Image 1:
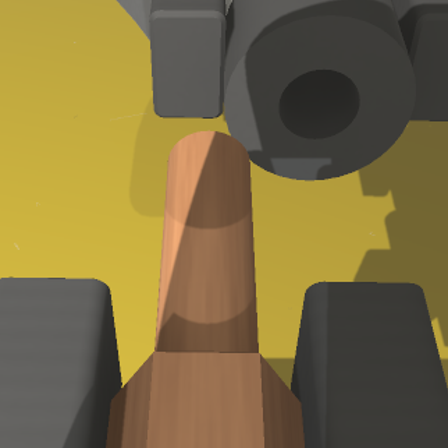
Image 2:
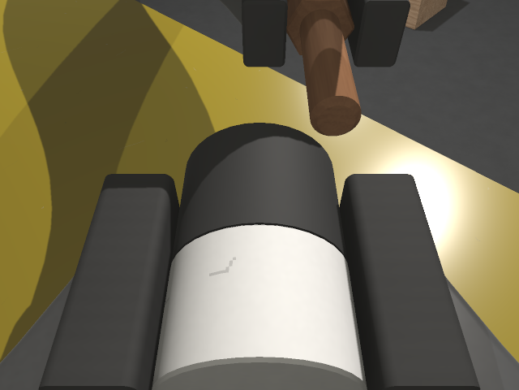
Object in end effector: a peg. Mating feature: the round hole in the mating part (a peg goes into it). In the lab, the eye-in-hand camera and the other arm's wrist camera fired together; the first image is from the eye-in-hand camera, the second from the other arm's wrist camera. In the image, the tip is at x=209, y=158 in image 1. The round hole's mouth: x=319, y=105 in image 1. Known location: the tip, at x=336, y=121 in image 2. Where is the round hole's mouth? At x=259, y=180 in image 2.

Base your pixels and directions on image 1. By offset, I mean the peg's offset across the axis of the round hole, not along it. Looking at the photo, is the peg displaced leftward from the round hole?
Yes

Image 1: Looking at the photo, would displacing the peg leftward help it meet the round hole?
No

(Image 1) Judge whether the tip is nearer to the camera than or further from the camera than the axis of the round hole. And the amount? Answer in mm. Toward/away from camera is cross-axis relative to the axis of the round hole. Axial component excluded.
nearer, 2.7 mm

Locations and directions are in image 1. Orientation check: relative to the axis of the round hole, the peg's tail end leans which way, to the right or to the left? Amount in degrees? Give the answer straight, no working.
0°

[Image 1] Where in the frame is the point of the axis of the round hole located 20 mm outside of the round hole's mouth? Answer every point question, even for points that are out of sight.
x=339, y=237

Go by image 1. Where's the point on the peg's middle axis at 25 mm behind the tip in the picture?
x=206, y=374

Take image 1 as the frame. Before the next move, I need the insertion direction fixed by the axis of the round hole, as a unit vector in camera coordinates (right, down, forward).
[0.01, -0.74, 0.67]

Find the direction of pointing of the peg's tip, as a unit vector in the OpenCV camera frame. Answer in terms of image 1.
[0.01, -0.74, 0.67]

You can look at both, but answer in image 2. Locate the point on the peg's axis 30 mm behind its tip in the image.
x=318, y=21

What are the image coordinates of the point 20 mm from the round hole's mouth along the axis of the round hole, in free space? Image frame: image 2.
x=259, y=90

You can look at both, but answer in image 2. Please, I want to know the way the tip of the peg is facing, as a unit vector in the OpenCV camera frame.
[0.00, 0.75, -0.66]

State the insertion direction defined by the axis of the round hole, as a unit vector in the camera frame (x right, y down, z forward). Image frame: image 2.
[0.00, 0.76, -0.66]

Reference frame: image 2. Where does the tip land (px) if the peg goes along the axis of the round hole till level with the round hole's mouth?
x=345, y=173

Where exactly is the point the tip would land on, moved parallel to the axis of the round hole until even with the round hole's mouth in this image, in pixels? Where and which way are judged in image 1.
x=209, y=94
